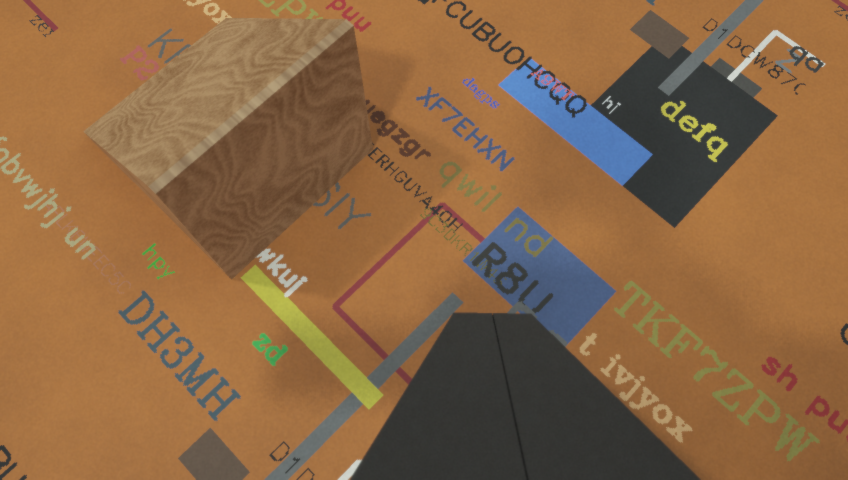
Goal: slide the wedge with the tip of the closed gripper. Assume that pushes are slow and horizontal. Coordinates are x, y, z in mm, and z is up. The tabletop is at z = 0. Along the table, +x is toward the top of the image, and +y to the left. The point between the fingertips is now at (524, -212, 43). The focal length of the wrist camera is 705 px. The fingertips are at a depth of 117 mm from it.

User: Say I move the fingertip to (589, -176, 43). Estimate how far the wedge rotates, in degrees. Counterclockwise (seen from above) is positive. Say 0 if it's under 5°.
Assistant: 30
